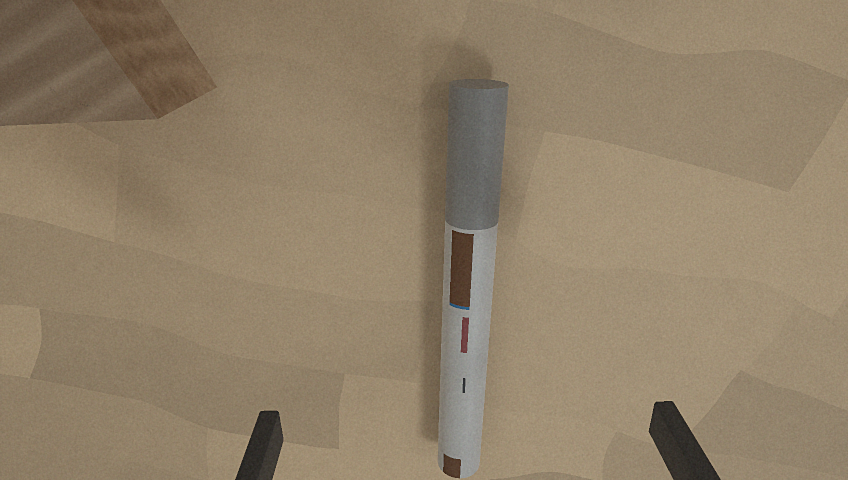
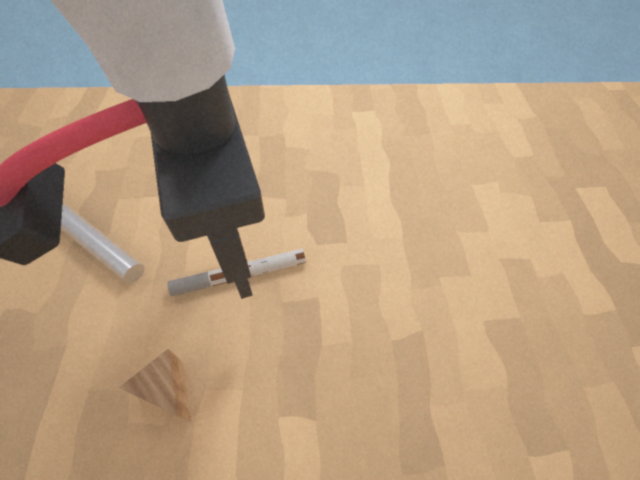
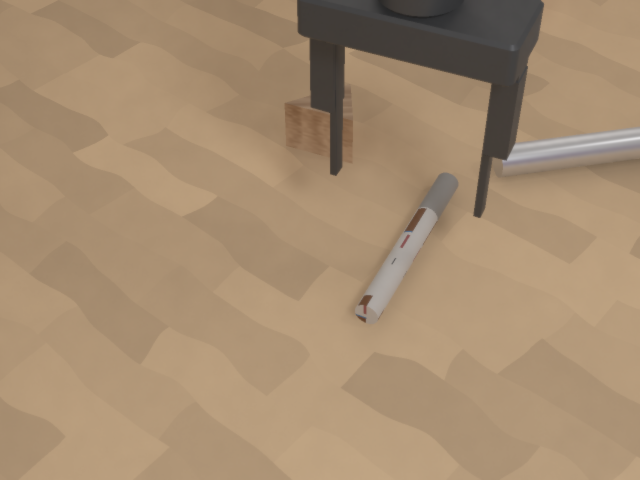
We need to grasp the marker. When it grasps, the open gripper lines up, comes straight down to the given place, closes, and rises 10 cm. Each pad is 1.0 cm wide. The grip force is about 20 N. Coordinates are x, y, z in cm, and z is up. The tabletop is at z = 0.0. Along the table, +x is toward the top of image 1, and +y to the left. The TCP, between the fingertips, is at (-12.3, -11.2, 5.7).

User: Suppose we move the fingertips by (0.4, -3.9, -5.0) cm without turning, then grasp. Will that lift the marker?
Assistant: Yes

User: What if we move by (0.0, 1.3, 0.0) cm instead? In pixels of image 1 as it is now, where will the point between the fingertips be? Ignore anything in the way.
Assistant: (412, 422)

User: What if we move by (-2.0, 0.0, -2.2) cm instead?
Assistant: (458, 419)
